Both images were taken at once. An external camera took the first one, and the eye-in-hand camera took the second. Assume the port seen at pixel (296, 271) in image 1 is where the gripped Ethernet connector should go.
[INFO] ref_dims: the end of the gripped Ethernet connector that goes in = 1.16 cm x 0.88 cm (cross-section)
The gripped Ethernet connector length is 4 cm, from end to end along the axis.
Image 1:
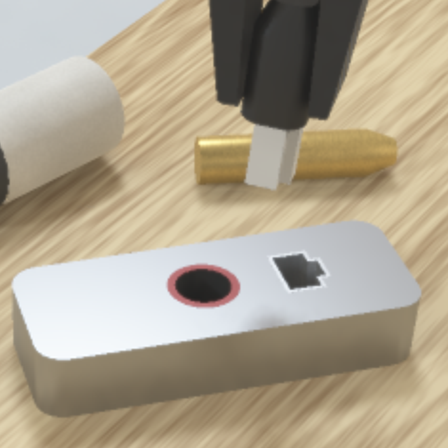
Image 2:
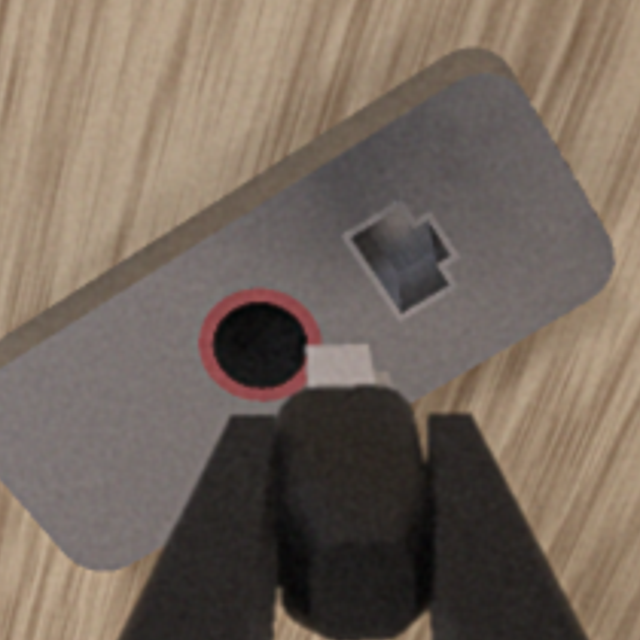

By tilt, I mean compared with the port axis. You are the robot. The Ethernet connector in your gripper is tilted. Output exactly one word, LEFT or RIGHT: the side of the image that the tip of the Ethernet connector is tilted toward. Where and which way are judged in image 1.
LEFT
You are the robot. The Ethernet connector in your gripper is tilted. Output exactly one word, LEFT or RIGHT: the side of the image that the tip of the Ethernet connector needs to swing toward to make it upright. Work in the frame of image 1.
RIGHT
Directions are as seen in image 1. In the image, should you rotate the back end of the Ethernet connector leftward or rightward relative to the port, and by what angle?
Leftward, 3°
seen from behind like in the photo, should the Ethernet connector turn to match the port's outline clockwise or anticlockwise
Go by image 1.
anticlockwise
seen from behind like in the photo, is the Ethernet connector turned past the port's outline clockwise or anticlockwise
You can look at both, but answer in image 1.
clockwise
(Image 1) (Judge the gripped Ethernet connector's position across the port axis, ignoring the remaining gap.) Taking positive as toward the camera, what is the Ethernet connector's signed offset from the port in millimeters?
+4.1 mm
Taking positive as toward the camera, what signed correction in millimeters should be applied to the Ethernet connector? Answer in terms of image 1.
-4.1 mm
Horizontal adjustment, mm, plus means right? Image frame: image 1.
8.6 mm
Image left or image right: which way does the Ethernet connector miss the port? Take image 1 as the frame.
Image left
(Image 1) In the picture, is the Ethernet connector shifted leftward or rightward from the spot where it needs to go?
It's shifted leftward.
